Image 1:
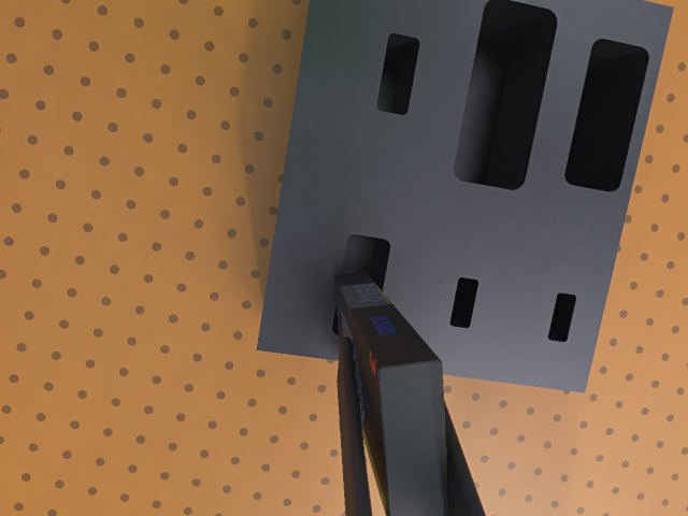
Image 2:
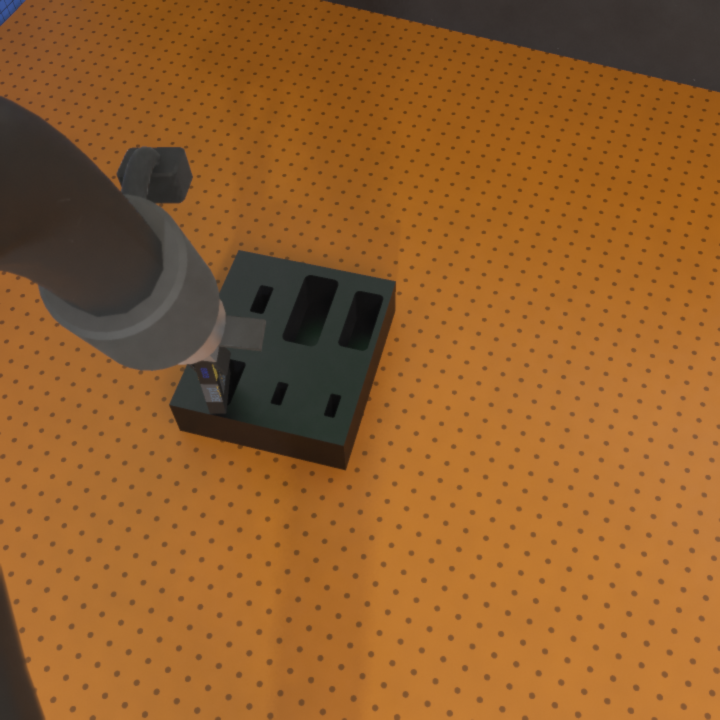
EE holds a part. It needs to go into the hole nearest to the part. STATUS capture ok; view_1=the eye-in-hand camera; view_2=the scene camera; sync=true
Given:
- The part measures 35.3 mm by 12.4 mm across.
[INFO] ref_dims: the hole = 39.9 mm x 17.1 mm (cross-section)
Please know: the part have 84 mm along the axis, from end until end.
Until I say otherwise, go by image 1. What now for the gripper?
Swing the part's back end 2° up in the image, pivoting on its leading end. Roll it 14° clockwise, as seen from its back end. Shift the part 3.1 mm right and 11.4 mm up in the image. Then slide it straight in.

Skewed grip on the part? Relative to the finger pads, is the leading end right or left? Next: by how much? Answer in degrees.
2° left

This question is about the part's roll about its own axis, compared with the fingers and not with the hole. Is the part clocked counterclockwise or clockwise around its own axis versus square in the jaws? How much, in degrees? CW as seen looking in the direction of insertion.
8° counterclockwise
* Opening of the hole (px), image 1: [361, 287]
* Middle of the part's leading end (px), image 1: [353, 318]
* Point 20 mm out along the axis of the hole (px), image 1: [368, 299]
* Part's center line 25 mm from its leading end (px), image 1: [364, 341]
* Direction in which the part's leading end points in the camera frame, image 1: [-0.12, -0.15, 0.98]
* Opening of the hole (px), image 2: [227, 381]
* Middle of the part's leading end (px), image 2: [220, 392]
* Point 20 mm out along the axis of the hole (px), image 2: [223, 367]
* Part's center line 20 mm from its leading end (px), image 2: [216, 379]
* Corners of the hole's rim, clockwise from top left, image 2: [226, 358], [246, 362], [229, 406], [207, 401]
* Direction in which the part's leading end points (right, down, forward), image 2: [0.00, 0.50, 0.86]
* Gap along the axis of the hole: 2.5 mm
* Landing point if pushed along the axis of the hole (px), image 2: [220, 394]
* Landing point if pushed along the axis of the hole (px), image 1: [353, 316]

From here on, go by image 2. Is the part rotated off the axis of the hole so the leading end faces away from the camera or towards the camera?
Away
